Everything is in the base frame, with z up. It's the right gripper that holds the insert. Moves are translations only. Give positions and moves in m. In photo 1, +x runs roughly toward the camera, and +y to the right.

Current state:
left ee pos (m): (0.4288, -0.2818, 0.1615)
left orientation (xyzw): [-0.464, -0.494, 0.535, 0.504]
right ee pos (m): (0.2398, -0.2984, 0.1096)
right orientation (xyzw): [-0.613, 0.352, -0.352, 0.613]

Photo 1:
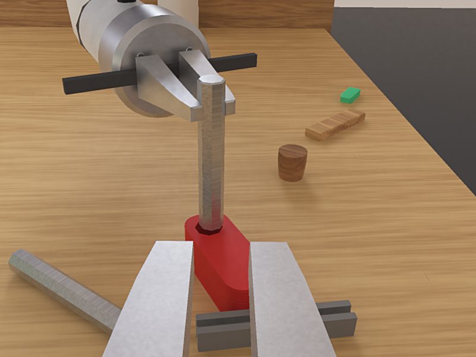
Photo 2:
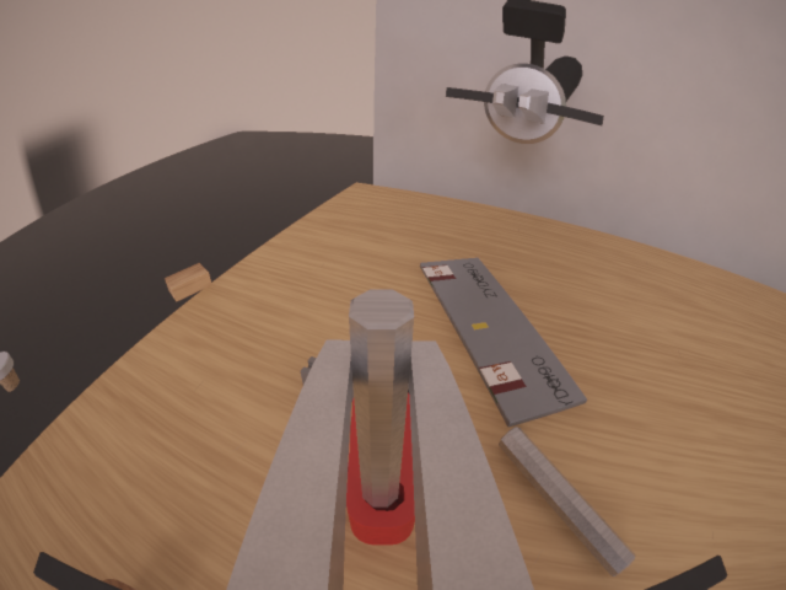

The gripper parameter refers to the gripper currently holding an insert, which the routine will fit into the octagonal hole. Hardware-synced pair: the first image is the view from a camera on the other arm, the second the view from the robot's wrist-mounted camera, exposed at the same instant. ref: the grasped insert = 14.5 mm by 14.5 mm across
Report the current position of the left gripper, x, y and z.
(0.4288, -0.2818, 0.1615)
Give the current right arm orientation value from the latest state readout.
[-0.613, 0.352, -0.352, 0.613]
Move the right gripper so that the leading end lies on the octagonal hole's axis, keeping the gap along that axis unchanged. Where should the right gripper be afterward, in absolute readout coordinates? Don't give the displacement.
(0.2409, -0.2999, 0.1096)
